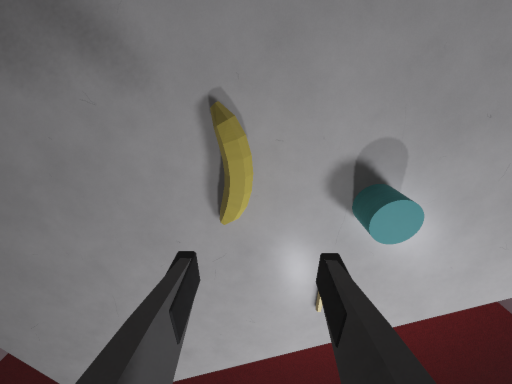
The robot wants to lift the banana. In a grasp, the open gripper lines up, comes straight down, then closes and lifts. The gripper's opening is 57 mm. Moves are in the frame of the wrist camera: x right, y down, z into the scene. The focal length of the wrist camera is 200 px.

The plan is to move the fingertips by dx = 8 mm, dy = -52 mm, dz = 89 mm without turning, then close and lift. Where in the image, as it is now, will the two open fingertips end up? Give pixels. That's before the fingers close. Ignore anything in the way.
(234, 174) and (296, 174)

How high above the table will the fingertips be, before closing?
16 mm

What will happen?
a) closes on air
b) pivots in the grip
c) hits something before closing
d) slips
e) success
c
